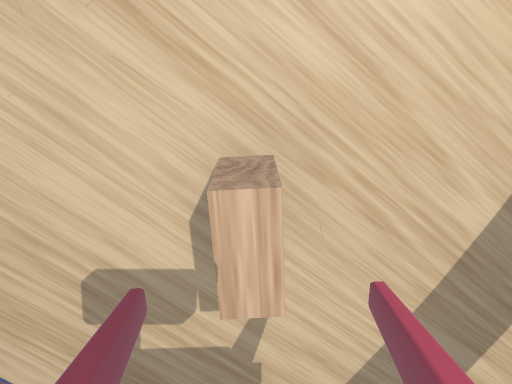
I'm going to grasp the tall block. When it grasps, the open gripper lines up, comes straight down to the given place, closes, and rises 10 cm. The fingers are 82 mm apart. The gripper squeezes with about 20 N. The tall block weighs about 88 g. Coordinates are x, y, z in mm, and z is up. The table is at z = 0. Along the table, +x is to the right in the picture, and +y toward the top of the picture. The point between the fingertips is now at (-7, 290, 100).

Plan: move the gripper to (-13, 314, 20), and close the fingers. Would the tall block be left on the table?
No.

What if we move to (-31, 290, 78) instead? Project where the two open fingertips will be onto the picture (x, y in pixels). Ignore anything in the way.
(105, 267) and (297, 262)

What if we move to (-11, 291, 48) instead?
(166, 232) and (327, 227)

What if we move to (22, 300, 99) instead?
(223, 272) and (449, 265)

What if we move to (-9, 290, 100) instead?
(140, 300) and (364, 293)

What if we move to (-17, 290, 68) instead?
(144, 254) and (324, 249)

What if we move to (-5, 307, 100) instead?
(144, 258) and (379, 251)

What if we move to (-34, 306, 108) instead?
(50, 274) and (300, 267)

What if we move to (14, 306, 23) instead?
(220, 189) and (364, 185)
